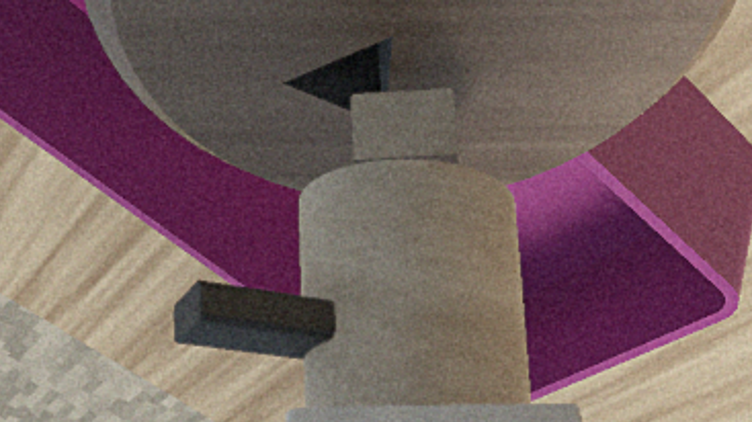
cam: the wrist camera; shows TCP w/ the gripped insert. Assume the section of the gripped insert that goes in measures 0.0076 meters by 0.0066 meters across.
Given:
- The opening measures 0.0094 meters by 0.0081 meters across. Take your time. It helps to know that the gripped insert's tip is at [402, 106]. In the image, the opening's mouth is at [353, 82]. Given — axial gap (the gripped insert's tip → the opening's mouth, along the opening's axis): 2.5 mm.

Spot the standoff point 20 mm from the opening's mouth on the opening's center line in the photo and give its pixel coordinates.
[369, 305]
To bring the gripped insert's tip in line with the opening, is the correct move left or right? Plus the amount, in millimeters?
Left, 4 mm
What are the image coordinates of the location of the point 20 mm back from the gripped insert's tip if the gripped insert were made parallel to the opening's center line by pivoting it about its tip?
[423, 332]
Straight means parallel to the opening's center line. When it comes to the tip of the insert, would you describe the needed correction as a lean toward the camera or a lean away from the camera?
Away
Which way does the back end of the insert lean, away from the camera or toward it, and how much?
Away from the camera, 11.9 degrees.
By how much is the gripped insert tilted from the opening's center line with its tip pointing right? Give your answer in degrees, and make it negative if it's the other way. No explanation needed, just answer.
1.7
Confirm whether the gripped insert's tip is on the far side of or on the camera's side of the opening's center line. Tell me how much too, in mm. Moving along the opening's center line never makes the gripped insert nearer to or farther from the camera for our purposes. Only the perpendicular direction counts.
0 mm
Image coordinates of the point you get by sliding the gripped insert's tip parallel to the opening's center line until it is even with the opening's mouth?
[400, 80]
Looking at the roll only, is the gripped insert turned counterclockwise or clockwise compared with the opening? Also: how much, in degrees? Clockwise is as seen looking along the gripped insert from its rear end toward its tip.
Clockwise, 24.0°
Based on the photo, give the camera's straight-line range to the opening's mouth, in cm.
10.3 cm
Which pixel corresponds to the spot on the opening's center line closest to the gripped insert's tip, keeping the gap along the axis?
[355, 108]
